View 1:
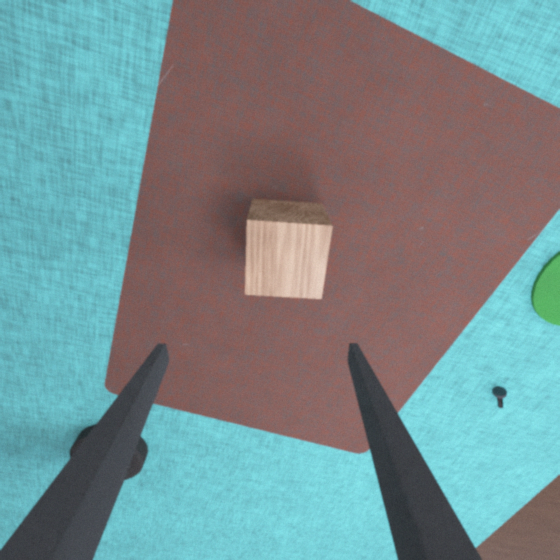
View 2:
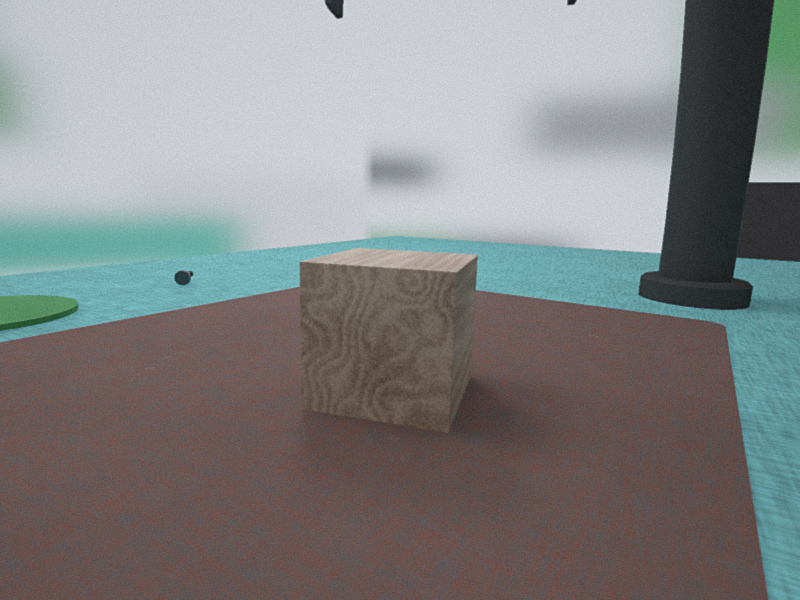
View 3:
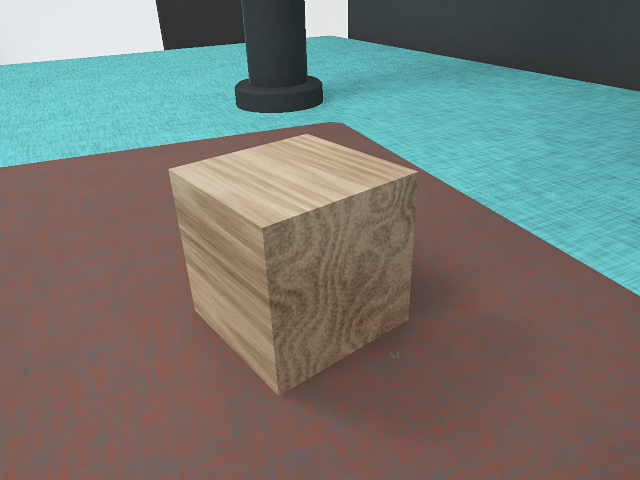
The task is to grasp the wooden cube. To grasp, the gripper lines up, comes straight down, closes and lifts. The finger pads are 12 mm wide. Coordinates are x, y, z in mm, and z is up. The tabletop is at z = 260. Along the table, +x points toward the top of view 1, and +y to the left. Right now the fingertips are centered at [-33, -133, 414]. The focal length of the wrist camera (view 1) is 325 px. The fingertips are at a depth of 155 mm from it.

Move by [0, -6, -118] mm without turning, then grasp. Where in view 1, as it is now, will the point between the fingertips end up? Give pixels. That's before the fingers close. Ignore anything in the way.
[273, 253]

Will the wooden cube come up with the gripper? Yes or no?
Yes

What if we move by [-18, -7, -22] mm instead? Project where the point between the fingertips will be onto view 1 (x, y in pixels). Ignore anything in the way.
[273, 350]

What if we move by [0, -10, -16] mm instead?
[279, 330]

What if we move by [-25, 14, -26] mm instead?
[238, 356]

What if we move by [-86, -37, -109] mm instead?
[308, 346]

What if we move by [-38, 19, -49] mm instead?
[235, 348]

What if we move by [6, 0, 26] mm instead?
[254, 383]

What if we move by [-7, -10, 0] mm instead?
[279, 363]

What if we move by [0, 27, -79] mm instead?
[224, 276]
